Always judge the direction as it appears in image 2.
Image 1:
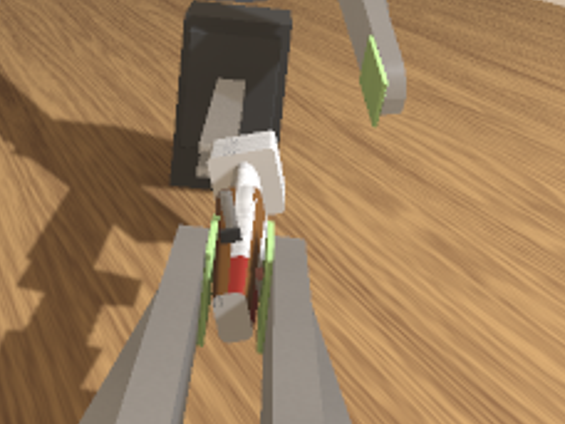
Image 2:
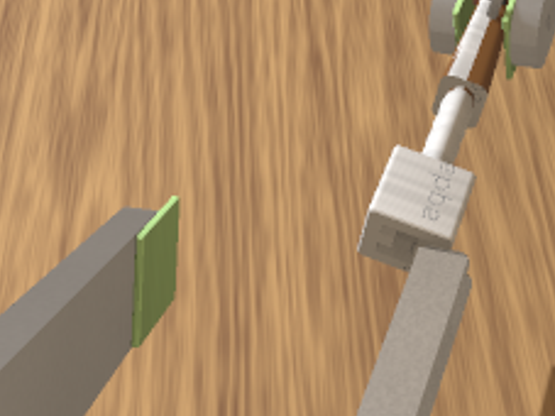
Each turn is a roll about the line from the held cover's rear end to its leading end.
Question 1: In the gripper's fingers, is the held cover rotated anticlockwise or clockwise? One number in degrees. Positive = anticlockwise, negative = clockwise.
-17
